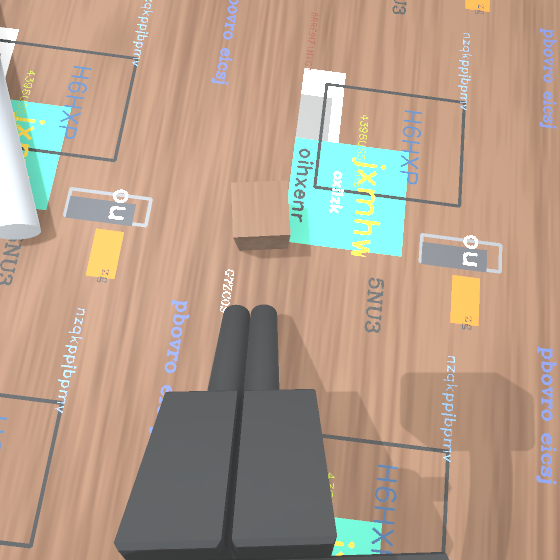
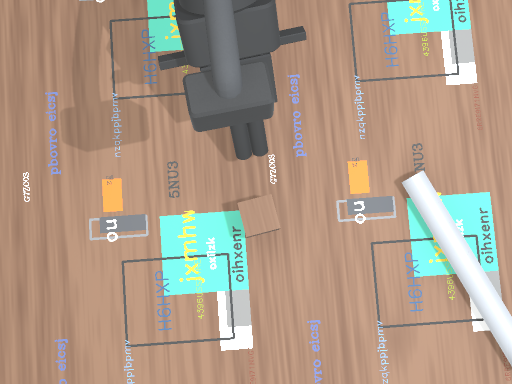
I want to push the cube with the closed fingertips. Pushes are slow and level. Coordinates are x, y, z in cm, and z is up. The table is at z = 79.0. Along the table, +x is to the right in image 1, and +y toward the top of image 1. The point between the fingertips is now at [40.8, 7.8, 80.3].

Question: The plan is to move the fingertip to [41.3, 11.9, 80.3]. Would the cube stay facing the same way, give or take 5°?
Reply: Yes.

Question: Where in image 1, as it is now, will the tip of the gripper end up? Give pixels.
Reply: [261, 233]

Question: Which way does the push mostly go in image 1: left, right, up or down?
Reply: up

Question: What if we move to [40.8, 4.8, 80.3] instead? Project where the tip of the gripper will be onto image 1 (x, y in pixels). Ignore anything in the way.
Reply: [250, 387]

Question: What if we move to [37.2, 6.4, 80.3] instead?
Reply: [169, 351]
